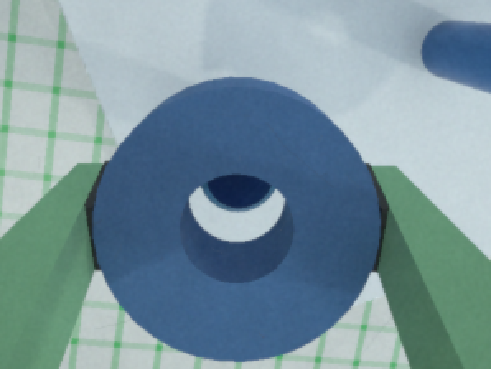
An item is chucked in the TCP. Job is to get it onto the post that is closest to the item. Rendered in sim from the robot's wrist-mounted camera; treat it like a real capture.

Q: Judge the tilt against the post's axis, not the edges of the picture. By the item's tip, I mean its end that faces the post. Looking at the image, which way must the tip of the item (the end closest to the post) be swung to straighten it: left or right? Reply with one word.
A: left
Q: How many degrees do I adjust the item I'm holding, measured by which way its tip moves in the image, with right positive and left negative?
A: -4.0°
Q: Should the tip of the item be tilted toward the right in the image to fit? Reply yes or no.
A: no
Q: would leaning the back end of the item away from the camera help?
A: yes
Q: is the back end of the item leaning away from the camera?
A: no
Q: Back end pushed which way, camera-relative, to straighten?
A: Away from the camera.
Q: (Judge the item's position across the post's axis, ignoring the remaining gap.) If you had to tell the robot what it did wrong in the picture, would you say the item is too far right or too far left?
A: I'd say it's too far left.
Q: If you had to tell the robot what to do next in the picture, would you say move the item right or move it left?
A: I'd say move it right.
